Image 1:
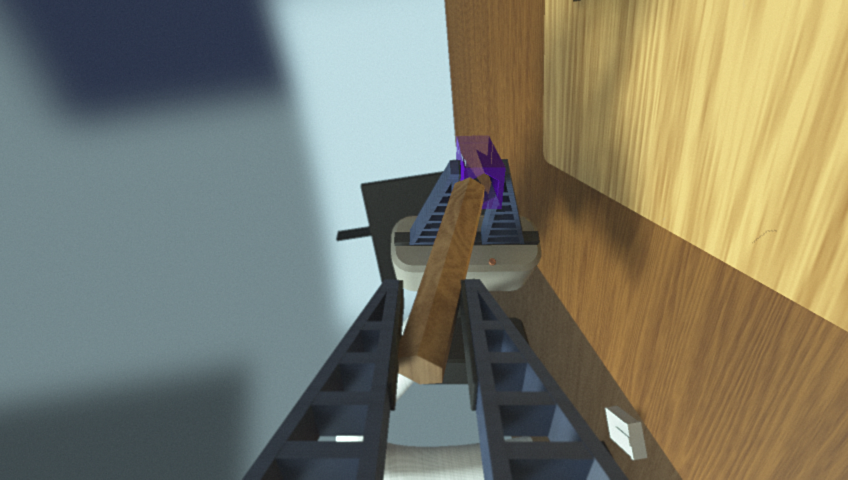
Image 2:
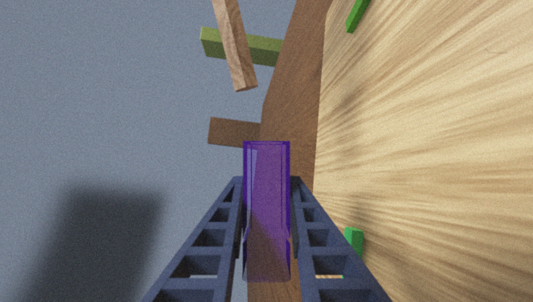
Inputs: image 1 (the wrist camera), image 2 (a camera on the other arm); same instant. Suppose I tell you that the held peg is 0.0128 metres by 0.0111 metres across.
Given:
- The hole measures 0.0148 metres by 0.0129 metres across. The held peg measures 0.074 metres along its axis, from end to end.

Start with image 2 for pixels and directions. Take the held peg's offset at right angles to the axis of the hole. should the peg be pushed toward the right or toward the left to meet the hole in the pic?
toward the right

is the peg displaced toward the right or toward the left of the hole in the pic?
toward the left

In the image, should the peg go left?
No

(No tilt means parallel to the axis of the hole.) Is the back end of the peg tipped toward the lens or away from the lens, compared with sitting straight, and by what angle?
Toward the lens, 10°

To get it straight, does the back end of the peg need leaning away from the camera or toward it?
Away from the camera

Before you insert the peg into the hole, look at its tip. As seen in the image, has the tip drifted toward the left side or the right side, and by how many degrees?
The right side, 14 degrees

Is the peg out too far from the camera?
Yes

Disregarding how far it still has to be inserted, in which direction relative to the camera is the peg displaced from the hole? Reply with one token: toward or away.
away
